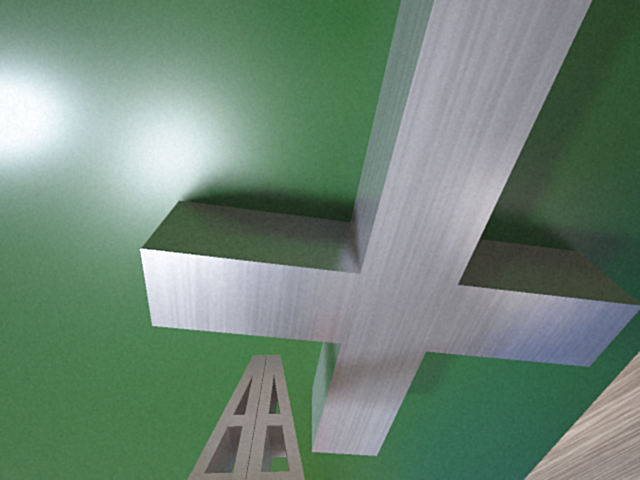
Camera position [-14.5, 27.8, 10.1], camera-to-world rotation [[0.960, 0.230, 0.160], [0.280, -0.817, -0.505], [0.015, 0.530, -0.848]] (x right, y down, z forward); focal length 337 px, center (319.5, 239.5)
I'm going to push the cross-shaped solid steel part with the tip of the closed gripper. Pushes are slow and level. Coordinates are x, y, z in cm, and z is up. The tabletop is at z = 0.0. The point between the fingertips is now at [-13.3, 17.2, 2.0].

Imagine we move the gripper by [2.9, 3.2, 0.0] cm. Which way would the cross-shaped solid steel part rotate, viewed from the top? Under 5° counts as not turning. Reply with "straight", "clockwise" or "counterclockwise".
counterclockwise

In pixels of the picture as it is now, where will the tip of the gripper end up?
[375, 322]

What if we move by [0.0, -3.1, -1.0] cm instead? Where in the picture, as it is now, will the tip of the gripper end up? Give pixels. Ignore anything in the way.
[257, 391]
